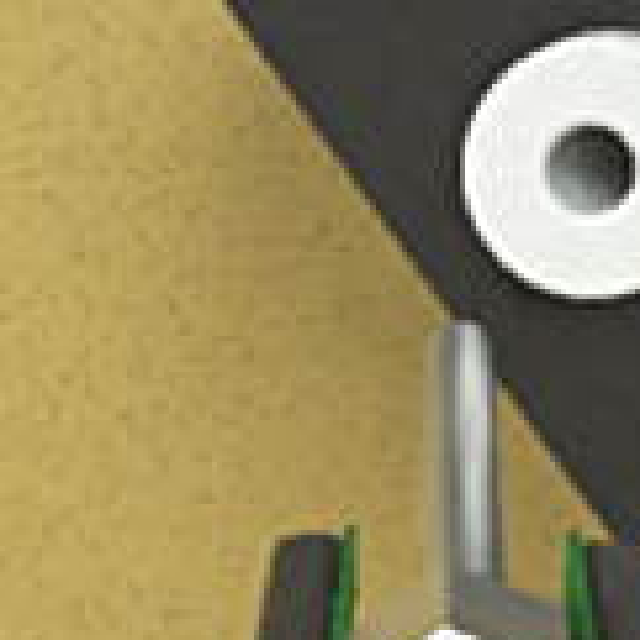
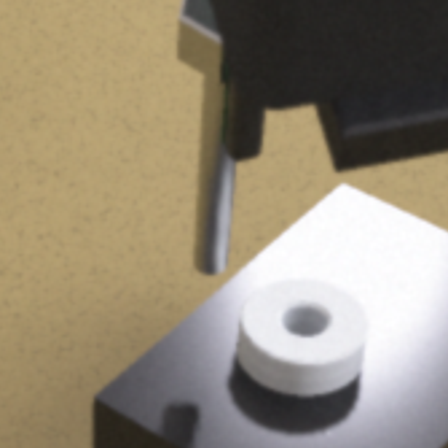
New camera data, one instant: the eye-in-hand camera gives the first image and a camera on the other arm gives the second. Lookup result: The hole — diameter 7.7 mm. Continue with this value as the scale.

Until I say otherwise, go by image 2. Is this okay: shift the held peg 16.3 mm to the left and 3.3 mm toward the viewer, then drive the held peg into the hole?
Not yet. That move goes the wrong way. Tilt the held peg's tail end 16.5° away from the viewer, pivoting on its tip. Shift the held peg 16.3 mm to the right and 3.3 mm toward the viewer. Then slide it straight in.
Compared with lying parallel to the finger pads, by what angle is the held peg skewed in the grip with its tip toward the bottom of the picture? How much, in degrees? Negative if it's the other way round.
0.0
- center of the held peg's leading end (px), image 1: (457, 354)
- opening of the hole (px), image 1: (588, 172)
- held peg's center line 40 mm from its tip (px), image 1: (461, 569)
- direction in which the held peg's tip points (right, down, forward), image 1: [0.11, -0.44, 0.89]
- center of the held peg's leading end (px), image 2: (210, 260)
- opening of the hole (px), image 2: (304, 318)
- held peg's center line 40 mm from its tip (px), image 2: (221, 104)
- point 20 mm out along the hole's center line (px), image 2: (318, 222)
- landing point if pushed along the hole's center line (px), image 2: (207, 296)
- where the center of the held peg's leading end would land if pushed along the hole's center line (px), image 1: (480, 332)
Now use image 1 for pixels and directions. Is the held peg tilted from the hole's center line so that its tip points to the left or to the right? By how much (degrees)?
left, 15.7°
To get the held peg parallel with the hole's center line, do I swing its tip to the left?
no
